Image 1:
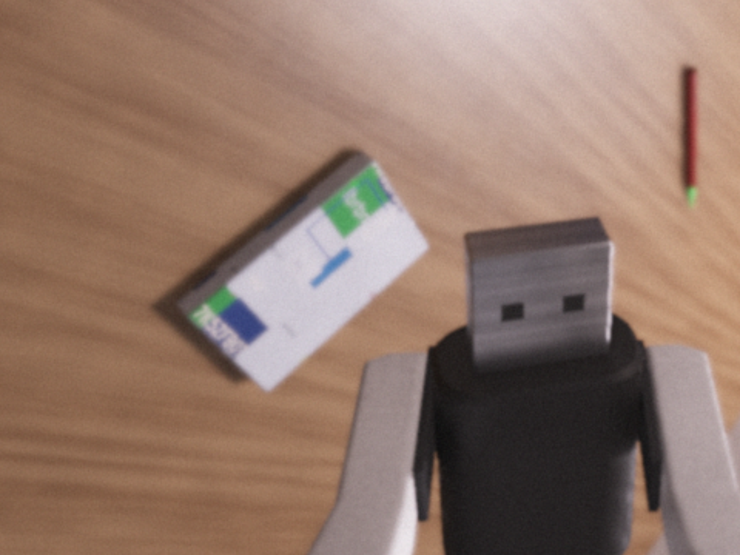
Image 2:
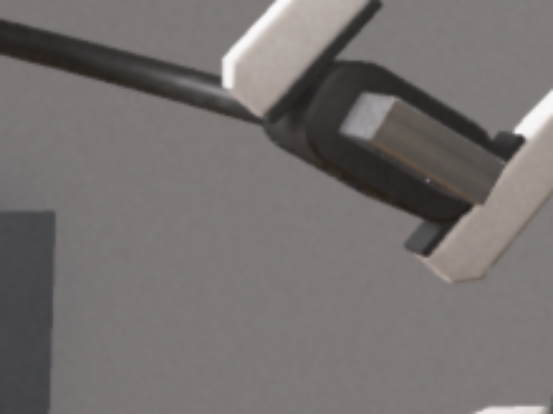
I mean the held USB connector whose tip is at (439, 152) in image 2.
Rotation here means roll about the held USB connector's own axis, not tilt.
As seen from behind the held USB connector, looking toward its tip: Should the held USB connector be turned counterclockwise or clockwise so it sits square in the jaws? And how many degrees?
counterclockwise, 11 deg
